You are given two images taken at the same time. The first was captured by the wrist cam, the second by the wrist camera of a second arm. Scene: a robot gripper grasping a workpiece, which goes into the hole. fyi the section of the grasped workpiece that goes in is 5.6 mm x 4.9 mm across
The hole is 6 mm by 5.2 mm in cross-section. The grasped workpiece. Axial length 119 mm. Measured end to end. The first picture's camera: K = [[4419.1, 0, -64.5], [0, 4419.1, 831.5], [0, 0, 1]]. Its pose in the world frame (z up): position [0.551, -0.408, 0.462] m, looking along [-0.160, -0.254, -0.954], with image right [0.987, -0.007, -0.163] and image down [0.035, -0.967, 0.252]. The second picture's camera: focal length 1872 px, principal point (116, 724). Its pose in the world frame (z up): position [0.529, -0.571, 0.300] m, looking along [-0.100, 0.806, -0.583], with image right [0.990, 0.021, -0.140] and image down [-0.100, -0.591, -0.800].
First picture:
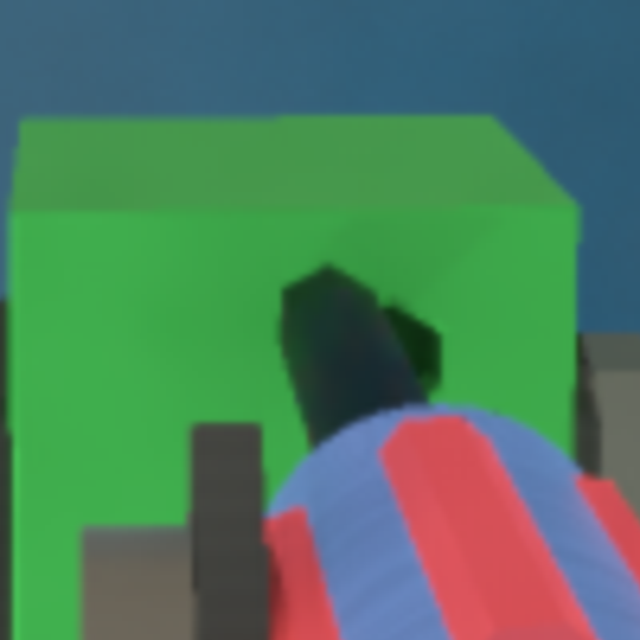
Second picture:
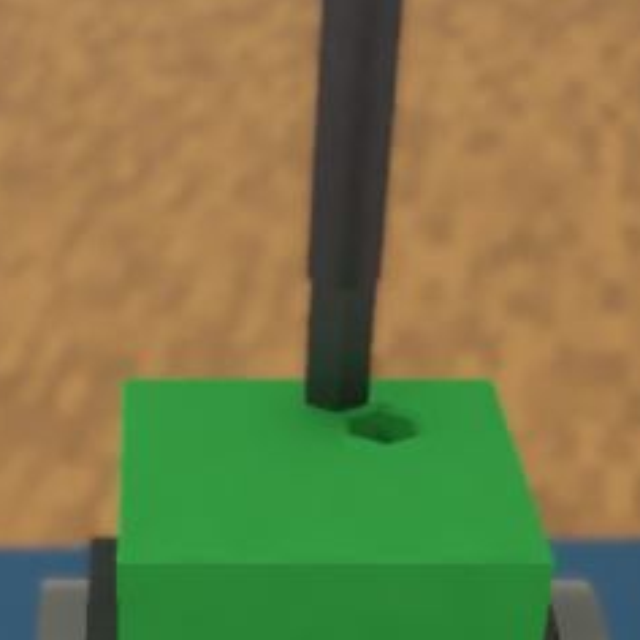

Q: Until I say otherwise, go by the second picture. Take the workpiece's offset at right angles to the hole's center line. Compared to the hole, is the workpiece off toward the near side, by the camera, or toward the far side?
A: Toward the far side, 2.1 mm.
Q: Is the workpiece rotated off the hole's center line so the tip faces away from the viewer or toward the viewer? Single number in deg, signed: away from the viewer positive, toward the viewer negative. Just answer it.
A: 0
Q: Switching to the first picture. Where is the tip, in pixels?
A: (326, 316)
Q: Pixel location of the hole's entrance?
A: (391, 361)
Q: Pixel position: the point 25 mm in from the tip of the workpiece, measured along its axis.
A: (355, 390)
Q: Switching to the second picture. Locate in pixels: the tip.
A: (335, 398)
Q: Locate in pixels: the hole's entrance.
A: (382, 422)
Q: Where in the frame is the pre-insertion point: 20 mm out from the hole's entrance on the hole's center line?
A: (404, 162)
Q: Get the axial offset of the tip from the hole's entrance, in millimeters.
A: 0.8
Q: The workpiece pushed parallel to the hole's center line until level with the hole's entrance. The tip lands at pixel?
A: (334, 407)
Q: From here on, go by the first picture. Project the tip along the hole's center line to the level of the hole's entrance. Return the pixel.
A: (325, 314)
